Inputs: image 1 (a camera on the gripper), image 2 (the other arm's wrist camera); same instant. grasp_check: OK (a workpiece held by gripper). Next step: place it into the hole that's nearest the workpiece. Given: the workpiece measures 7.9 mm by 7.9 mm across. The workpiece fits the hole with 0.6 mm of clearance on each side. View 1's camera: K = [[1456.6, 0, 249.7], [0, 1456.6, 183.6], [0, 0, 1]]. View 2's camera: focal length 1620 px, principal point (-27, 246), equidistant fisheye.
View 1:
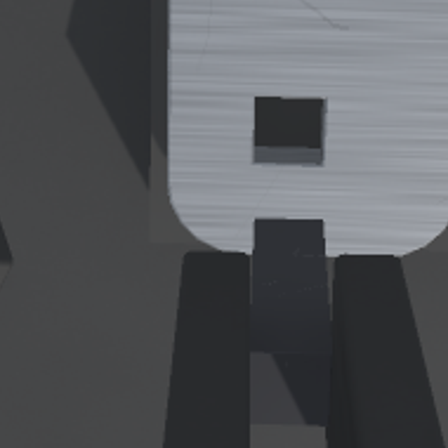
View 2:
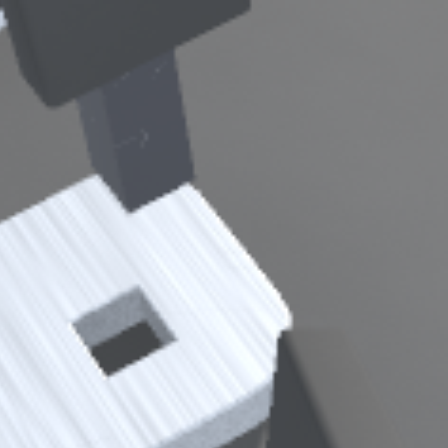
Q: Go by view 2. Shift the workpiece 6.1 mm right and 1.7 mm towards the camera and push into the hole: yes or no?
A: No. That move goes the wrong way. Move the workpiece 6.1 mm left and 1.7 mm towards the camera. Then slide it straight in.
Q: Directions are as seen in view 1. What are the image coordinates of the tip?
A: (287, 249)
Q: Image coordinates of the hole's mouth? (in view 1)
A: (289, 131)
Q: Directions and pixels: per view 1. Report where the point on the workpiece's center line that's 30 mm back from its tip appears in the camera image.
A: (289, 376)
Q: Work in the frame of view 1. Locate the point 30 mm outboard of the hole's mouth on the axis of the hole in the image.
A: (294, 220)
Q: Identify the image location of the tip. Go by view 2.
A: (143, 173)
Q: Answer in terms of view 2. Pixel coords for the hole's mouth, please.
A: (121, 330)
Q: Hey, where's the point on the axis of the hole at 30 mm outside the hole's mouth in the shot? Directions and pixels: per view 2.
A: (77, 158)
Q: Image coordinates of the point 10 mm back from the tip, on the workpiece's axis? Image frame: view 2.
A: (130, 108)
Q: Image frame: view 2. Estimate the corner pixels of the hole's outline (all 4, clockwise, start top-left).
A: (69, 322), (137, 286), (175, 339), (105, 376)
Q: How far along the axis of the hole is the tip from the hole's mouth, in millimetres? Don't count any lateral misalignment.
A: 23.6 mm
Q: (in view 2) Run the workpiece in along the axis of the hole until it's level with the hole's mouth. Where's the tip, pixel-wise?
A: (171, 307)
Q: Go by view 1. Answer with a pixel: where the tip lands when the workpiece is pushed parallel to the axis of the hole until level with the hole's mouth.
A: (284, 177)
